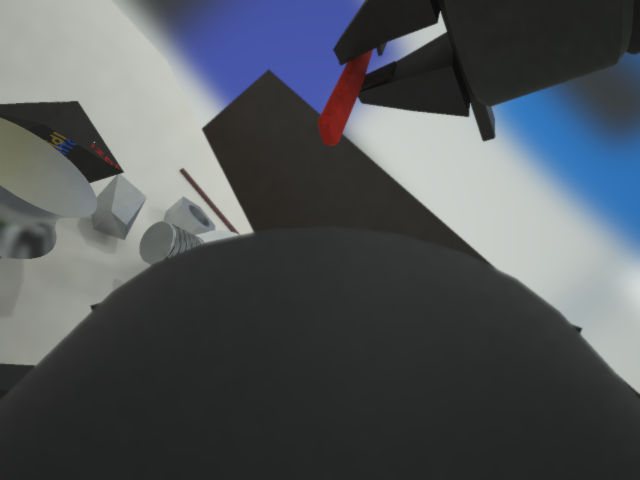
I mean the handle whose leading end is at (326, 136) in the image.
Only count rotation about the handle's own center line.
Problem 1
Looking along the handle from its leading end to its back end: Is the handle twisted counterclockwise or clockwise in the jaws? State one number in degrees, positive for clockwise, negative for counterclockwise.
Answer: +13
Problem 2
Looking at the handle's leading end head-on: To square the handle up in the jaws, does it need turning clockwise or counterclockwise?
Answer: Counterclockwise
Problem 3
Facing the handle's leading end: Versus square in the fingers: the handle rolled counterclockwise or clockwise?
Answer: Clockwise
